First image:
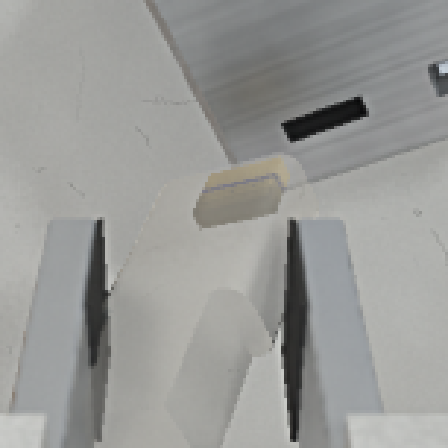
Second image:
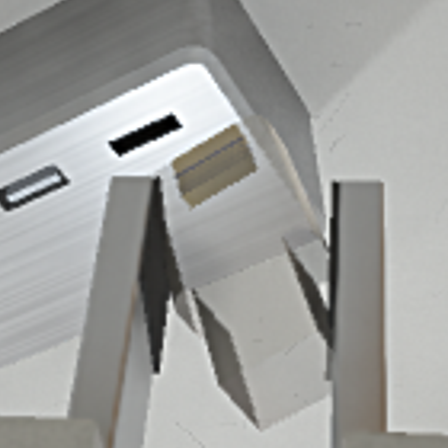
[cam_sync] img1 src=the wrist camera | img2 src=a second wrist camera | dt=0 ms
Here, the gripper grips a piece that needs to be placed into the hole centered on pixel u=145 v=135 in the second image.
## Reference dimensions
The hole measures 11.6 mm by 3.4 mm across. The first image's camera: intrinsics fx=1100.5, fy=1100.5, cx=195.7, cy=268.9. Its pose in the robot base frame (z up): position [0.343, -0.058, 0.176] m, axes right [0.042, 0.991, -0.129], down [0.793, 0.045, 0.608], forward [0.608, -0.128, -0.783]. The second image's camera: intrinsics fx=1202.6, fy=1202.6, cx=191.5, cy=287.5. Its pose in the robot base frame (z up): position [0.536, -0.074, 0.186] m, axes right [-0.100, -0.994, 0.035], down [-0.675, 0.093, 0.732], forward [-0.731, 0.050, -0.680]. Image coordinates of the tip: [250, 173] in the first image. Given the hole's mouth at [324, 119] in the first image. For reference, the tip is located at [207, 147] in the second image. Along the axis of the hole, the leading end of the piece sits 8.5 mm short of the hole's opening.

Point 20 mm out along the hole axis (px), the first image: [318, 201]
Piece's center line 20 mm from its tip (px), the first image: [208, 271]
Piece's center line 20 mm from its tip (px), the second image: [236, 233]
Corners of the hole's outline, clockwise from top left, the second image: [106, 142], [172, 112], [183, 127], [118, 157]
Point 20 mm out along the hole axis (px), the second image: [146, 226]
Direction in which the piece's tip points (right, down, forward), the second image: [-0.19, -0.66, 0.73]
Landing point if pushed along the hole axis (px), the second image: [204, 110]
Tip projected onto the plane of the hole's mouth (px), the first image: [255, 140]
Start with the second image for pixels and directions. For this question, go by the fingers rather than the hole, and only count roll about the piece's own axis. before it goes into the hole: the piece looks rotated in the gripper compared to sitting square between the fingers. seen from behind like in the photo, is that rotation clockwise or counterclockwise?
counterclockwise
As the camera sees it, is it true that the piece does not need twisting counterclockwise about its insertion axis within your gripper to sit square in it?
Yes
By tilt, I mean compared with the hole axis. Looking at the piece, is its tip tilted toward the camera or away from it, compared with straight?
away
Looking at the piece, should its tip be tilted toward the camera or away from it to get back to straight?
toward
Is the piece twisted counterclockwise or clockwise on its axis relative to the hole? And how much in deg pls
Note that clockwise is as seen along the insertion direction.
0 degrees
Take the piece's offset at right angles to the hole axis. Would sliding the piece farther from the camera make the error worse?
No
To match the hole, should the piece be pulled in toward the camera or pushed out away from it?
Pushed out
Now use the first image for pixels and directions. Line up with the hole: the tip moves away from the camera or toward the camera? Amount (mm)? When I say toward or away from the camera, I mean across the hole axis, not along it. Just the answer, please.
4.5 mm toward
